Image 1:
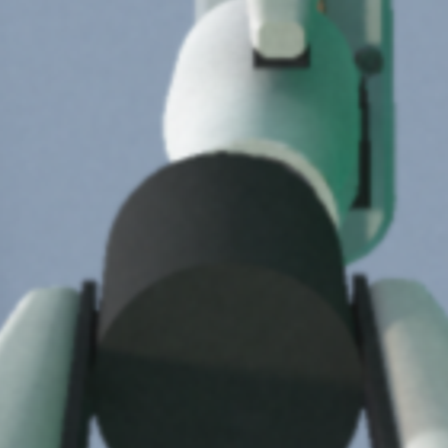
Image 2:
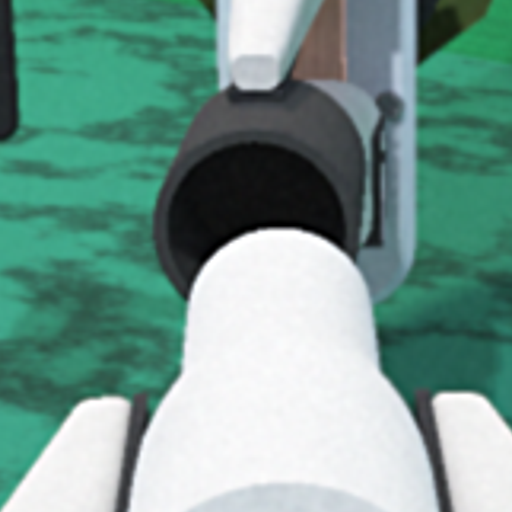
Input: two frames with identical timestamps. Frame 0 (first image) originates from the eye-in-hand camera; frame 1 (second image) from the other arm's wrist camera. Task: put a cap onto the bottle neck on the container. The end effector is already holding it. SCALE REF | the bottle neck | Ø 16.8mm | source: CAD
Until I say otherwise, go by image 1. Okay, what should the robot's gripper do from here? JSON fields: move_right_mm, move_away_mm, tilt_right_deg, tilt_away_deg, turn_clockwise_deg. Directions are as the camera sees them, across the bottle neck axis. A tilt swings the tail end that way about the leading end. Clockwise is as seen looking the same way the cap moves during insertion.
{"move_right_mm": 2.4, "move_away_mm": 2.0, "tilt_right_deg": -3, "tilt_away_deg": -4, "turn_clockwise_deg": 0}
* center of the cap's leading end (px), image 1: (223, 262)
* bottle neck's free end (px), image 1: (254, 223)
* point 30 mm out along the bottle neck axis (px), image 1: (244, 337)
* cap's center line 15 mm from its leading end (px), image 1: (225, 336)
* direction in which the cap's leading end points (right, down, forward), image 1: [0.02, -0.20, 0.98]
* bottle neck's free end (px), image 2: (280, 316)
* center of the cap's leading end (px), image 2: (256, 230)
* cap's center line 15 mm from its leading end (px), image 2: (267, 190)
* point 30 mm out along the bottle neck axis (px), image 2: (278, 211)
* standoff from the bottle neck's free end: 0.0178 m
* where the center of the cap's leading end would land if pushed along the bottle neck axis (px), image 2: (255, 294)
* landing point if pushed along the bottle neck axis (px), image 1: (231, 201)
